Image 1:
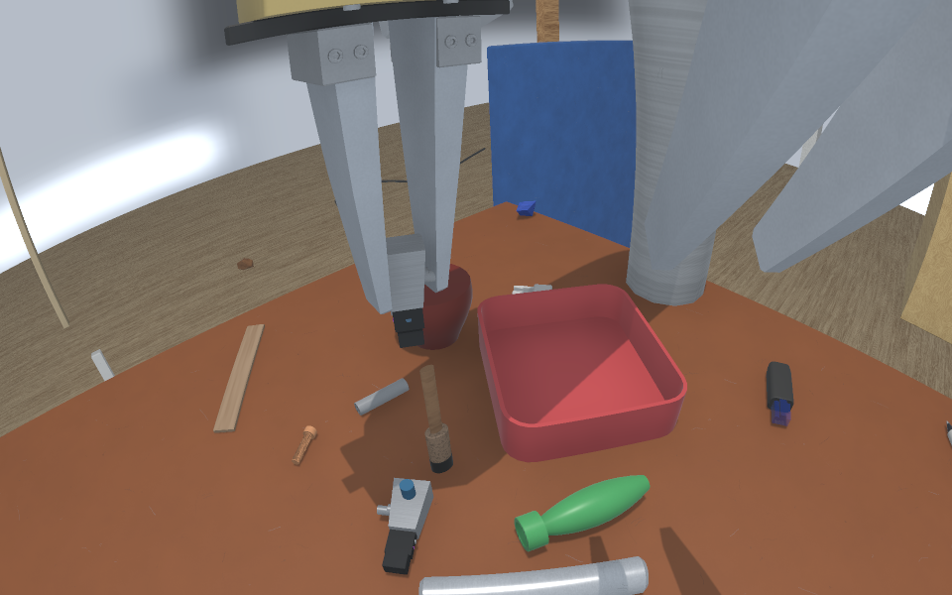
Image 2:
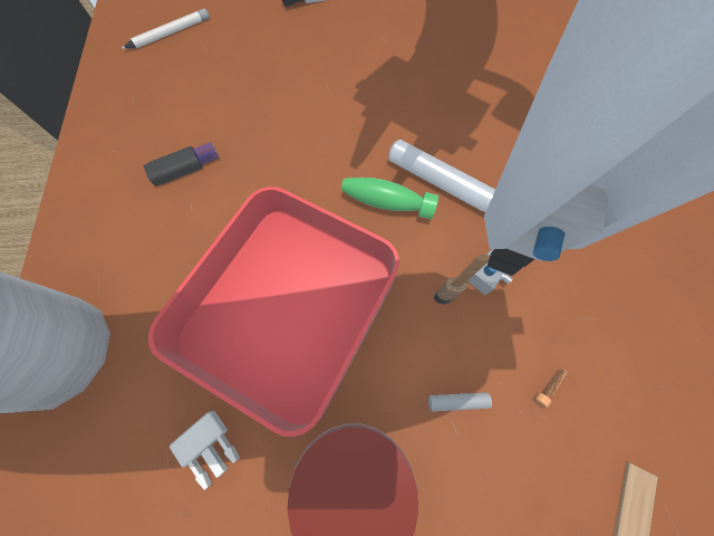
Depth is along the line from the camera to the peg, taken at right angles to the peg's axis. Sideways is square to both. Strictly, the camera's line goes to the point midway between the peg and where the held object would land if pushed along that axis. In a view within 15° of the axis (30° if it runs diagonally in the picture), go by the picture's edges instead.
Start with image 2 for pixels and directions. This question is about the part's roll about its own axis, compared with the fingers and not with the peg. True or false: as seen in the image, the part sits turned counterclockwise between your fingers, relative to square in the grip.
False

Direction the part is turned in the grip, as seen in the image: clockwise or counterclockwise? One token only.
clockwise

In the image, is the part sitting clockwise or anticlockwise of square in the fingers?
clockwise

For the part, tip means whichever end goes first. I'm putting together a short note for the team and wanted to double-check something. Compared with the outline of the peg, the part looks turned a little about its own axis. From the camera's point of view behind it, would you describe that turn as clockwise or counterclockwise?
Clockwise

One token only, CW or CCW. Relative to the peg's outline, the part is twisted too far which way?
CW

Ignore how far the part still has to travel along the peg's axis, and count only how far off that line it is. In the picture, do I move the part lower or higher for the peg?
Move it higher in the picture.

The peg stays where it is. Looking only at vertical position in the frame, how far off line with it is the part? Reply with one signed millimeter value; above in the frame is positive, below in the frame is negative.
-7.2 mm

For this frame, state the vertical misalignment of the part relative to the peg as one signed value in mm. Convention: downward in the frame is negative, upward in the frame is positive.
-7.2 mm

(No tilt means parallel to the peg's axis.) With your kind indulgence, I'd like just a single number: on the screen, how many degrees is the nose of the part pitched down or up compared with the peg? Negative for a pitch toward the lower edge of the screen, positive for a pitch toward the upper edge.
-2°
